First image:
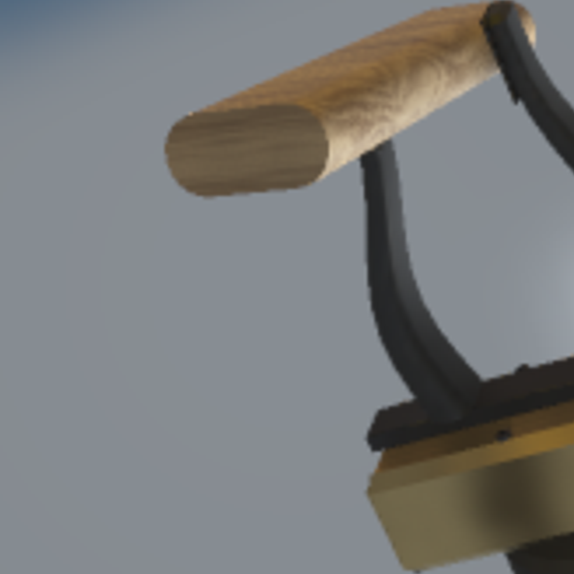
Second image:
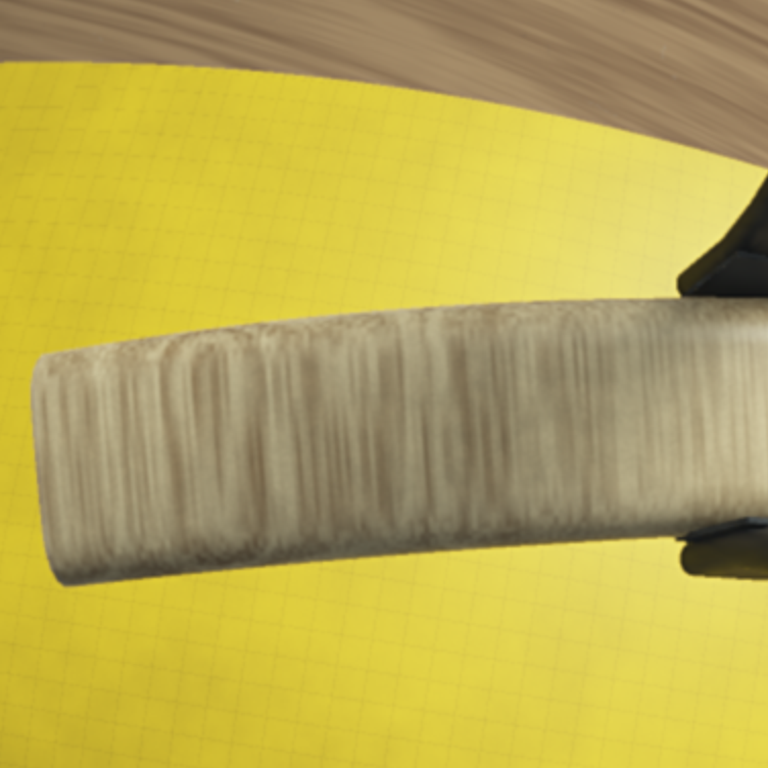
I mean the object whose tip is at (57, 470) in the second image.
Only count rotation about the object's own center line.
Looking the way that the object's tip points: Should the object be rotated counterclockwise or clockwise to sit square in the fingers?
Clockwise
